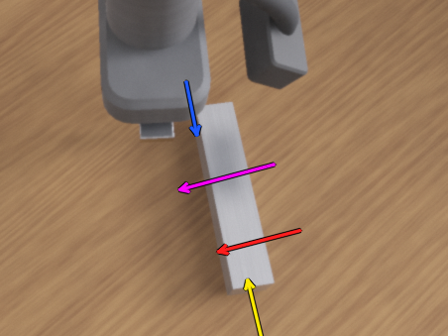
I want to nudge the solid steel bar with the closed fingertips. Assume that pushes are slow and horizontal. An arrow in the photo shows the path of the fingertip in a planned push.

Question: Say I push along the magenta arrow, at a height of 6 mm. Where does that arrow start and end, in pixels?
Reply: From (273, 164) to (180, 189)

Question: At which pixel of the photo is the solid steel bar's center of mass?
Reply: (229, 195)

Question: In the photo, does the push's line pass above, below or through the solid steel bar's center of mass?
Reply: Above it

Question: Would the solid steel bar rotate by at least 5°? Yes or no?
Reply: Yes
